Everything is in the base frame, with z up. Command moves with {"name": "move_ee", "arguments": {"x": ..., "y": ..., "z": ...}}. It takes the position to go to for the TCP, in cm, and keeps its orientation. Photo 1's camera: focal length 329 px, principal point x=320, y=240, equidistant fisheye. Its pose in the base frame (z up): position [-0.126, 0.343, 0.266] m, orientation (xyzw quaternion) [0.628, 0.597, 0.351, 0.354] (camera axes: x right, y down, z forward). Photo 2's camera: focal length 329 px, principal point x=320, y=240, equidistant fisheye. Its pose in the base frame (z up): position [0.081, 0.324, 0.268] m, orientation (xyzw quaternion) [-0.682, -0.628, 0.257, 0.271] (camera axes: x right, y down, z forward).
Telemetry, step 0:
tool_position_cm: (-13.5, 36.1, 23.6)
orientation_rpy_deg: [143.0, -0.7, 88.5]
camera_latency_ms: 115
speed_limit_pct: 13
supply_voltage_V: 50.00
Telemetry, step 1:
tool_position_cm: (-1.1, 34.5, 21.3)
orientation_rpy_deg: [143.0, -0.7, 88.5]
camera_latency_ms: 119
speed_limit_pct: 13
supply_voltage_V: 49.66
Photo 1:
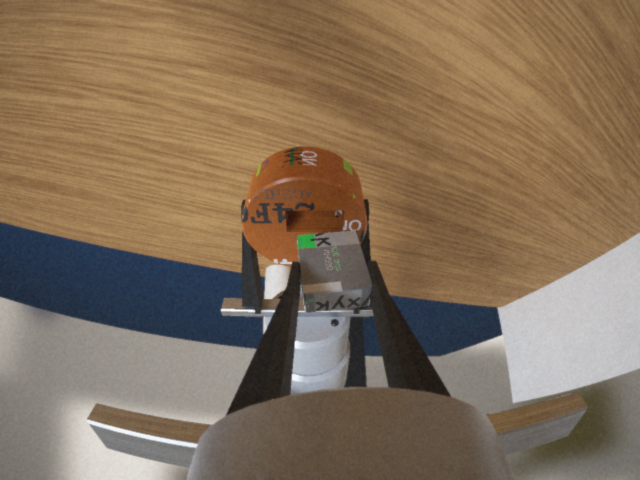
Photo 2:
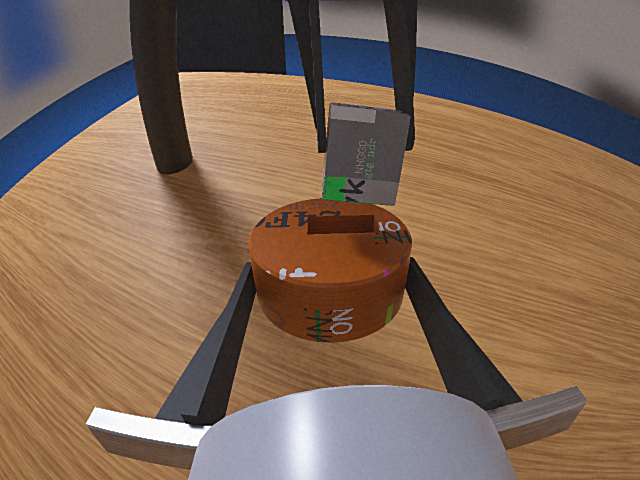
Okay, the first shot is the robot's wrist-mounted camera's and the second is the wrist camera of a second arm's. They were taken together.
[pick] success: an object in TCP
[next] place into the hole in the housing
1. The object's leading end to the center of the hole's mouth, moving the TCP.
{"name": "move_ee", "arguments": {"x": -1.0, "y": 34.0, "z": 20.2}}

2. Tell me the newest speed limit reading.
13%
